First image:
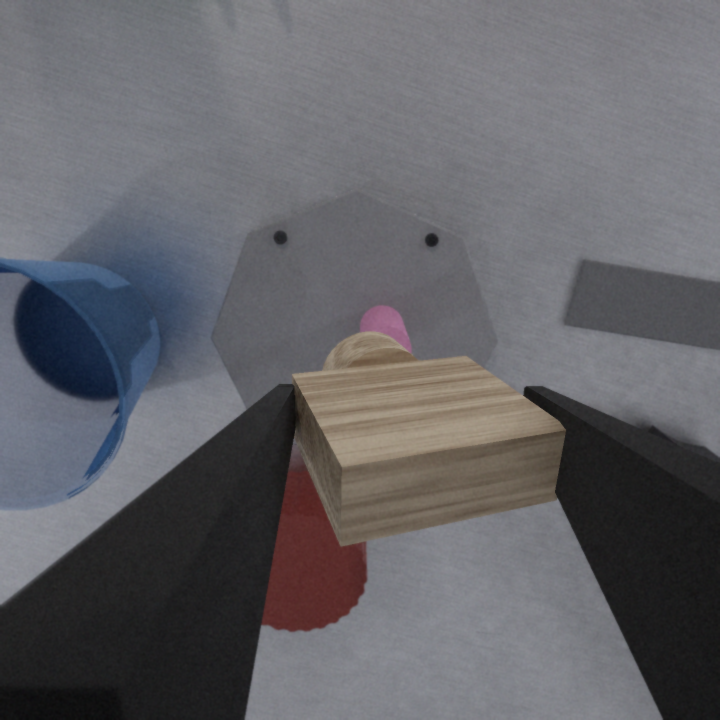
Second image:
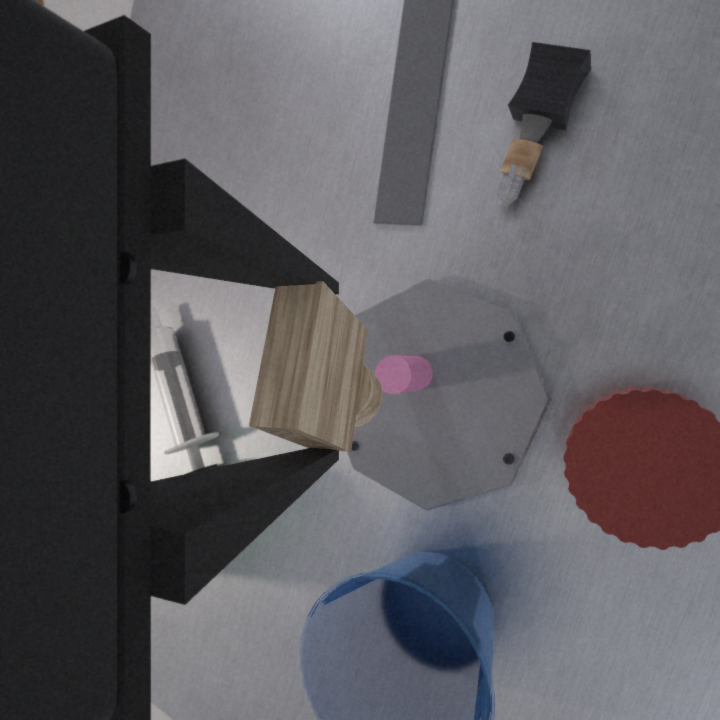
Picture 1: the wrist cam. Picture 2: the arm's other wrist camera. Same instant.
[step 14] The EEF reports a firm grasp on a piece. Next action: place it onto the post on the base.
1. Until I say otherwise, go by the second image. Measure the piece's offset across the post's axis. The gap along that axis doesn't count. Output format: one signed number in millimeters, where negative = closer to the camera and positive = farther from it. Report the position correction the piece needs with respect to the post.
-4.0
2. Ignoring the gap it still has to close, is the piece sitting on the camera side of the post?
No
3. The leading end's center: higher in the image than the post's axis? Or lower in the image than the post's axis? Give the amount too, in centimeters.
Lower, 0.62 cm
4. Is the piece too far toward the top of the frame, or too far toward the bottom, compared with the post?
Too far toward the bottom
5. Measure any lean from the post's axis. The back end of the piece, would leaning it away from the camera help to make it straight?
Yes
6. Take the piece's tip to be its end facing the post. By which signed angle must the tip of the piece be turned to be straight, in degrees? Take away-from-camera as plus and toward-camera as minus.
-5.6°
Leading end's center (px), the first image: (364, 374)
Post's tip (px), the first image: (386, 350)
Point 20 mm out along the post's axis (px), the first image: (390, 374)
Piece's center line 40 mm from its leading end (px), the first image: (443, 465)
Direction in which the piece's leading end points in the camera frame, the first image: [-0.32, -0.36, 0.88]
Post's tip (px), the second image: (392, 374)
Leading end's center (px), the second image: (352, 396)
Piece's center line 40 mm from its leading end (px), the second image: (297, 359)
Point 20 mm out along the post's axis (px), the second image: (371, 376)
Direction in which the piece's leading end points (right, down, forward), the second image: [0.35, 0.31, 0.88]
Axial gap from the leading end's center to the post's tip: 2.85 cm
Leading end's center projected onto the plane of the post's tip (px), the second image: (384, 392)
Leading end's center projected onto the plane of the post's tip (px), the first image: (363, 340)
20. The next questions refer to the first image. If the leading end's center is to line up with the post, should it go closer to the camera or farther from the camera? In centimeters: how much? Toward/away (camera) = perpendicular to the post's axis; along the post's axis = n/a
Farther, 0.41 cm
